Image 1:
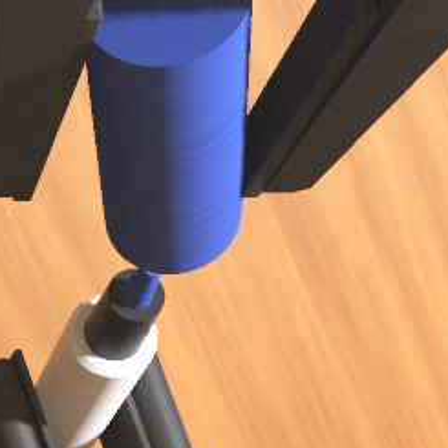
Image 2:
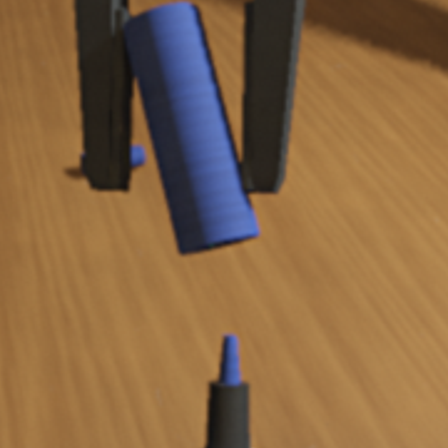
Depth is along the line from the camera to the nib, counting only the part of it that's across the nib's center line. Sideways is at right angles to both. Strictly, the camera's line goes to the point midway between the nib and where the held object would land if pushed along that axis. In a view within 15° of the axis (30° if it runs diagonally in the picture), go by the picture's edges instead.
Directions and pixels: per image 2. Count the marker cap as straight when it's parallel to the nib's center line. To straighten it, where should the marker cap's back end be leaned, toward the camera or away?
It should be leaned toward the camera.
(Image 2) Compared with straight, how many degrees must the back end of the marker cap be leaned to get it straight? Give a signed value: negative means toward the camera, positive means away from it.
-4°
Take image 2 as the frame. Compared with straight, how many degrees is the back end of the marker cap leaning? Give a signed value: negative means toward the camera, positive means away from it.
+4°
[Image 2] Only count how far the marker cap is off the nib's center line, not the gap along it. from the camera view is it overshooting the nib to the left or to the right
to the left
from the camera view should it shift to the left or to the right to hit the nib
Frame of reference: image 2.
to the right
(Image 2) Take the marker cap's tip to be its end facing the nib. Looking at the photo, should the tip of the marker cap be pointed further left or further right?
It should be pointed further left.
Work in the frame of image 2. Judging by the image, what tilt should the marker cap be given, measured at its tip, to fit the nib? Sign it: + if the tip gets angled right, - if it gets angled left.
-16°
